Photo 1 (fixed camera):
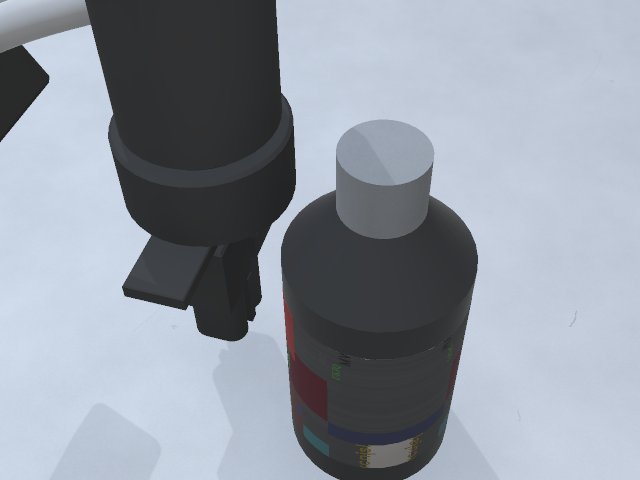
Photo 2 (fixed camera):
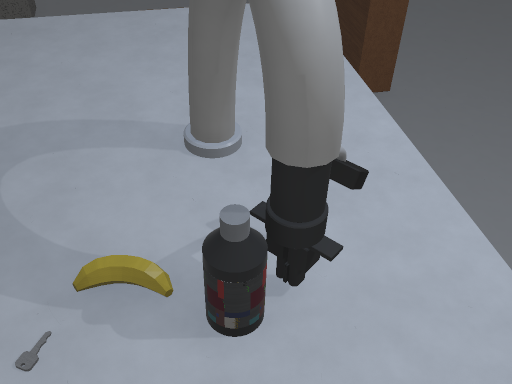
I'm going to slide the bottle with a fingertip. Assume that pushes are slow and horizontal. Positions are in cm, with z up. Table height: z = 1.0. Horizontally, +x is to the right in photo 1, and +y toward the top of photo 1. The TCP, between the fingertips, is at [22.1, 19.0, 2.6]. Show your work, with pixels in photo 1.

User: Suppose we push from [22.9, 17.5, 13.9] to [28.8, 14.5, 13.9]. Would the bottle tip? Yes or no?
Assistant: Center of mass: [374, 328]
Path: [219, 137] to [412, 201]
The push is 12.9 cm up, and the edge of the base is 3.2 cm past the center of mass.
Tipping takes table friction over about 0.2, and most tables have more.
Answer: Yes
